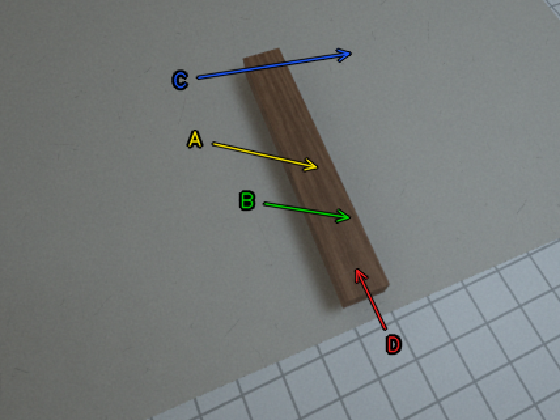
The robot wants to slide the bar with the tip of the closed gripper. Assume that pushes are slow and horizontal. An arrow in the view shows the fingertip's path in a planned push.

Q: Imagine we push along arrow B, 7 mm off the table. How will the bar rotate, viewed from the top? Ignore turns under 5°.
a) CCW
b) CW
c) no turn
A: a
